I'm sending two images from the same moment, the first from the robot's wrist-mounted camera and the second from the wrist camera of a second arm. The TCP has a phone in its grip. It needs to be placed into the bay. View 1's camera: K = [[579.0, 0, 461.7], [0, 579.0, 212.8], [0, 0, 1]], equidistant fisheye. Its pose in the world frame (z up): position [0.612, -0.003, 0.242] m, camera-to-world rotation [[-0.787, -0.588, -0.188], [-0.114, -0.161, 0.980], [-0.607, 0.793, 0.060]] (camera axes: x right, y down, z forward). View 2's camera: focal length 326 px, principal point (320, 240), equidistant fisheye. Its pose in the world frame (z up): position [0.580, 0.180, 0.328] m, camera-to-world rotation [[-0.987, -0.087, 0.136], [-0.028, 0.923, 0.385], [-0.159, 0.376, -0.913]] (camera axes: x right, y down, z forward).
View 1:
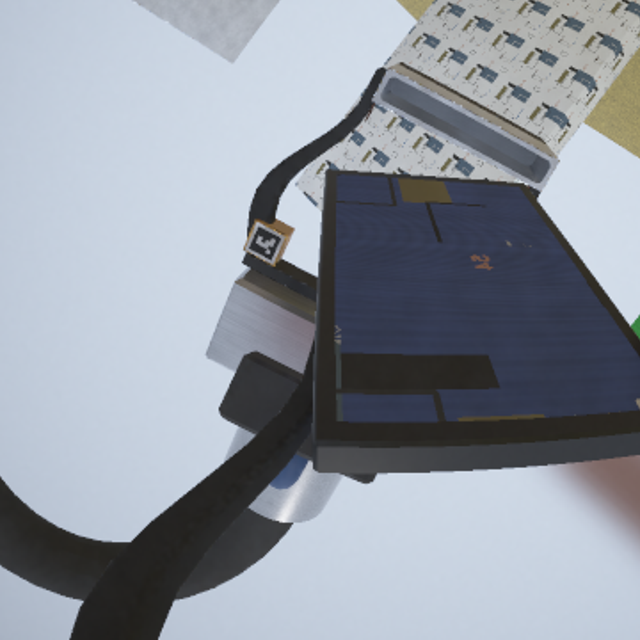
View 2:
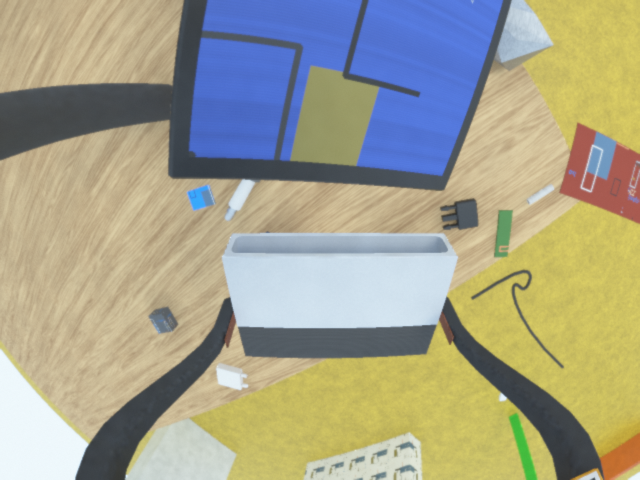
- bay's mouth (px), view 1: (466, 130)
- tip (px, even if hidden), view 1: (427, 185)
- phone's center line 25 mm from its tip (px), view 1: (437, 216)
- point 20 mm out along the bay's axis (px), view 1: (467, 139)
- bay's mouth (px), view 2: (341, 244)
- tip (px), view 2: (326, 176)
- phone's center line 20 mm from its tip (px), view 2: (348, 93)
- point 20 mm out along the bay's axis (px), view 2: (343, 188)
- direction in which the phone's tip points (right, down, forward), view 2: [-0.22, 0.81, 0.55]
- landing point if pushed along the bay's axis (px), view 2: (325, 281)
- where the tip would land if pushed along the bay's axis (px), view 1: (431, 166)
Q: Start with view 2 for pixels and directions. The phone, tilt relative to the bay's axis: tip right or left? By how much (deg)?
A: 13° left
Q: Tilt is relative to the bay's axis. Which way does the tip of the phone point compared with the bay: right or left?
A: Left
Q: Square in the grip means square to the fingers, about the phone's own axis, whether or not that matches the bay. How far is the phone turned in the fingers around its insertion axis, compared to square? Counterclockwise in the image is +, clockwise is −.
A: -10°
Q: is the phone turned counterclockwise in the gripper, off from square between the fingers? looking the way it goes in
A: no
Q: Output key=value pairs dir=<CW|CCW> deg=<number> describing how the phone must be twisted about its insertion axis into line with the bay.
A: dir=CW deg=21
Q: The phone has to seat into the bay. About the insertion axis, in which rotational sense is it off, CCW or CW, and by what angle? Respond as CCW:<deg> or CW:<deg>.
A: CCW:21
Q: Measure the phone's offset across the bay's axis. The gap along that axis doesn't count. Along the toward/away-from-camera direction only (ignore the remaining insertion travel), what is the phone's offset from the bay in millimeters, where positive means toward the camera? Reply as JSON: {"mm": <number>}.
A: {"mm": 19.5}
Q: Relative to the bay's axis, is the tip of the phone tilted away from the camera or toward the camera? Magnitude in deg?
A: 1° away
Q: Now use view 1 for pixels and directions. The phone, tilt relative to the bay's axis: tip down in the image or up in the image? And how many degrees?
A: 8° up
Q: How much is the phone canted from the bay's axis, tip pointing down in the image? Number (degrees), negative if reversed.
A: -8
